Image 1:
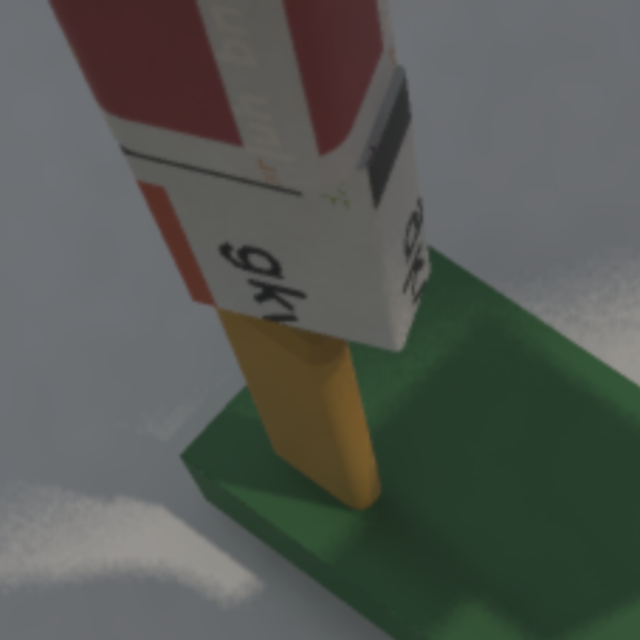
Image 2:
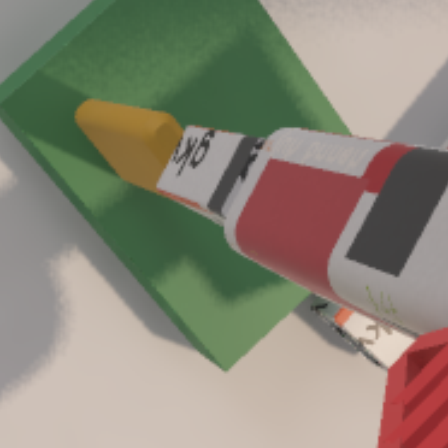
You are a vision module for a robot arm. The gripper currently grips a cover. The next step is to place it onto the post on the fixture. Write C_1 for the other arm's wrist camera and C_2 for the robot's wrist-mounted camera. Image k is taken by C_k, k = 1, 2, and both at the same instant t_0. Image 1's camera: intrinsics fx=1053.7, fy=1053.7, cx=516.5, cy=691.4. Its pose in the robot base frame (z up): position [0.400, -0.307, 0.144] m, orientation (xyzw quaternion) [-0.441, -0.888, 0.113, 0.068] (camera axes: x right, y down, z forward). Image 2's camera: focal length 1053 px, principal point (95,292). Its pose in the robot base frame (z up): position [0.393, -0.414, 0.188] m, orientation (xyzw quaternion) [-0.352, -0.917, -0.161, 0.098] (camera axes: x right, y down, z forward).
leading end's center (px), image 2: (233,191)
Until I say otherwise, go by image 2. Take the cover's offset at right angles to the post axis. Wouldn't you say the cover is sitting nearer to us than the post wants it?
No
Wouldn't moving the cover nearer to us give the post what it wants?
Yes
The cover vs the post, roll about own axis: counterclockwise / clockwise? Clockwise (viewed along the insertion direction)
counterclockwise
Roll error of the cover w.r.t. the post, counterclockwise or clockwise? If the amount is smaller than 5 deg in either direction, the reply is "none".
counterclockwise
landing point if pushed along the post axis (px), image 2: (216,185)
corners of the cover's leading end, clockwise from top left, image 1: (225,217), (432,267), (401,354), (189,302)
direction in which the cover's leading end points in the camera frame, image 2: [-0.27, -0.21, 0.94]
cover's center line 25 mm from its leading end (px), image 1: (246,63)
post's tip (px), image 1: (273,303)
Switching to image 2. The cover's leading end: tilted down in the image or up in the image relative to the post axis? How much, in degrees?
0 deg
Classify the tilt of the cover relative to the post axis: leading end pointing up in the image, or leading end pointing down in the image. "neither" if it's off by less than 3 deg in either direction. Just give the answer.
neither
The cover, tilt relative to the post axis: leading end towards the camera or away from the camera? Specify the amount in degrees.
away, 1 deg
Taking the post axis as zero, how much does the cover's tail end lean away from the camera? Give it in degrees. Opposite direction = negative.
-1
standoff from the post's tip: 6 mm
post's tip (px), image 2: (188,164)
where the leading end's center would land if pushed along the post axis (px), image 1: (321,322)
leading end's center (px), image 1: (311,284)
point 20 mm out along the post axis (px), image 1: (224,154)
